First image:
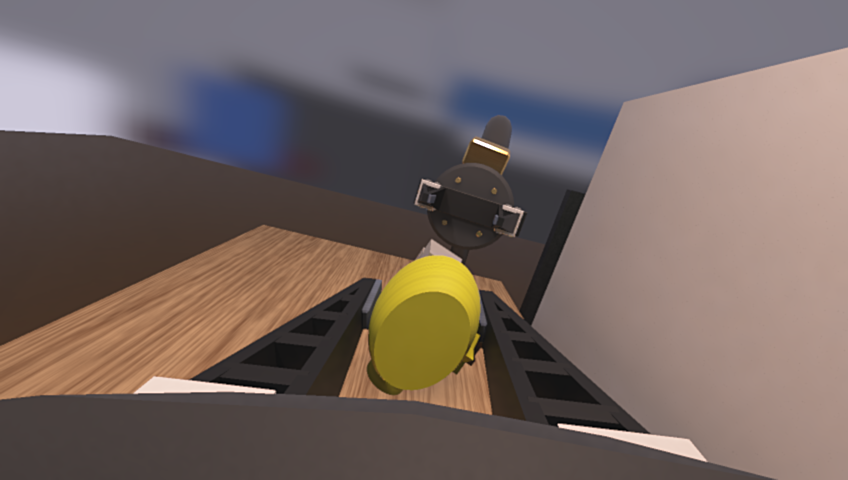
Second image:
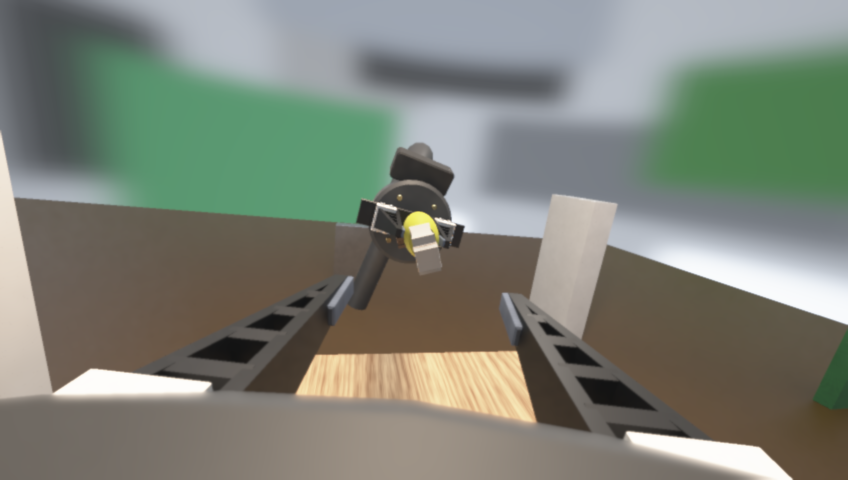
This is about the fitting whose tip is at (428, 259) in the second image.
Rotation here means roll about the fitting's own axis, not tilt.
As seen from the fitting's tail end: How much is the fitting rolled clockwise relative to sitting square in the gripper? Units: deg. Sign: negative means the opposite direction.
28

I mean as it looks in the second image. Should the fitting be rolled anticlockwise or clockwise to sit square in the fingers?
Clockwise

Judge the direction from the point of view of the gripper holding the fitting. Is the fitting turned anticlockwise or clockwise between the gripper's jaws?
Clockwise
